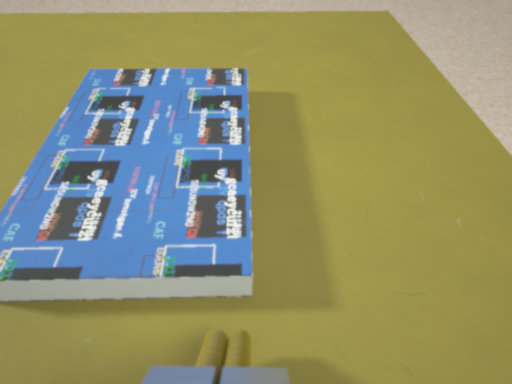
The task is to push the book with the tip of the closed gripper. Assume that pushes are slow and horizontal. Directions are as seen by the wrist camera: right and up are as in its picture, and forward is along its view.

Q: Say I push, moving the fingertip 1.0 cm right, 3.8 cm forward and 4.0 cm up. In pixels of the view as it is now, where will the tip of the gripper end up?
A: [253, 239]

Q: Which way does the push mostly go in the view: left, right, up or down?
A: up

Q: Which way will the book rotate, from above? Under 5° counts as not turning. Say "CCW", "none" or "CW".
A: CCW
